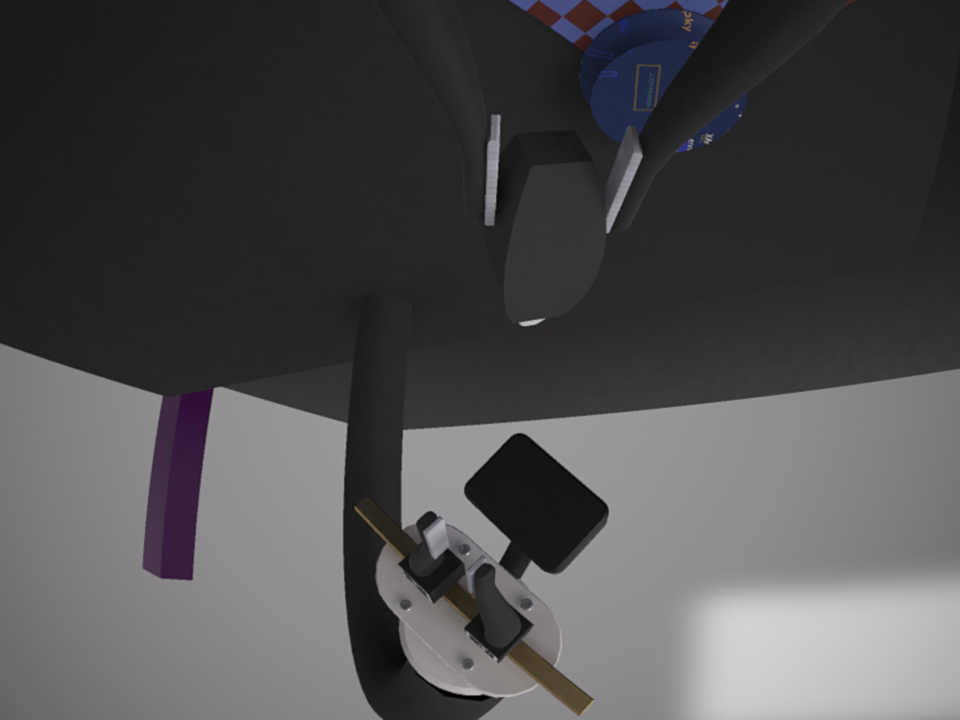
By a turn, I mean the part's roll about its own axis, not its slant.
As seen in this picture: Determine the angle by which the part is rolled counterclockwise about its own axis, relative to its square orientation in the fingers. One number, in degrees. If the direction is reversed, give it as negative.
15
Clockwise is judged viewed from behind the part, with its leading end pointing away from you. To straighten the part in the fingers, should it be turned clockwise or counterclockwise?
clockwise
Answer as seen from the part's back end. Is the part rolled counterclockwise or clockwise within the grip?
counterclockwise
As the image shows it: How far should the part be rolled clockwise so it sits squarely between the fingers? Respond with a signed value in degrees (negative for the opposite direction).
15
